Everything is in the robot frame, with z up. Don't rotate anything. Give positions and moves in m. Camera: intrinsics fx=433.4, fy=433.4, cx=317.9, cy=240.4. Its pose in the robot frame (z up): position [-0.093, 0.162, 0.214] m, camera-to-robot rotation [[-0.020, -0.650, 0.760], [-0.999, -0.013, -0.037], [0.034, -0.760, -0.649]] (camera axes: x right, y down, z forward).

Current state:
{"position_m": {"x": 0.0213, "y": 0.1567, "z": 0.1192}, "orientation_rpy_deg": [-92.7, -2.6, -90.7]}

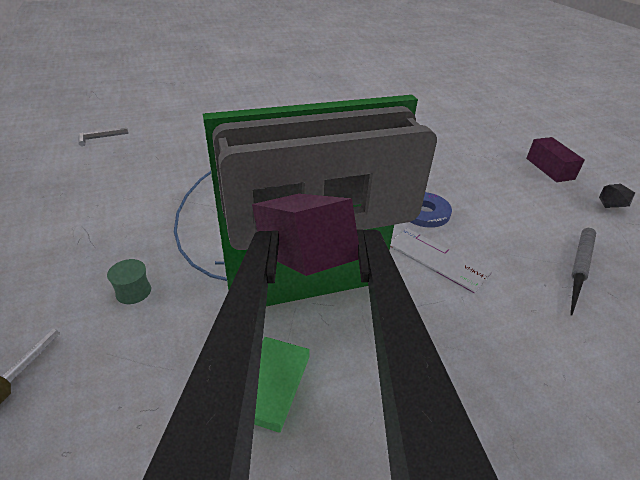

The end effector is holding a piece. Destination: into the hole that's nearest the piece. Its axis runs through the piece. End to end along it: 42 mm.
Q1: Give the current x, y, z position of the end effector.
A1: {"x": 0.0213, "y": 0.1567, "z": 0.1192}
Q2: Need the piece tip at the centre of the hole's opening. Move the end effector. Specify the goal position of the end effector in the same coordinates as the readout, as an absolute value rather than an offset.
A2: {"x": 0.0335, "y": 0.1581, "z": 0.1177}
